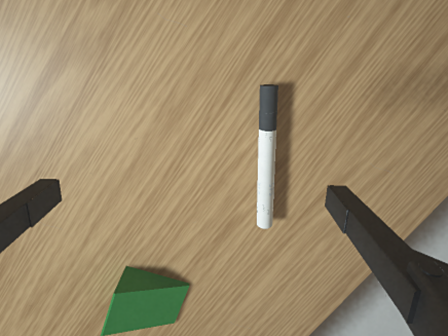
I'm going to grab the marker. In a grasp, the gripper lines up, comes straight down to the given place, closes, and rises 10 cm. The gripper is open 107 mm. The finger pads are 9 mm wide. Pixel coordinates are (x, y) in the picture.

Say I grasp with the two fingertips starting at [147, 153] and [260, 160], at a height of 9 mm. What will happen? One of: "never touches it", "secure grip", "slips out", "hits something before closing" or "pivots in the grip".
hits something before closing
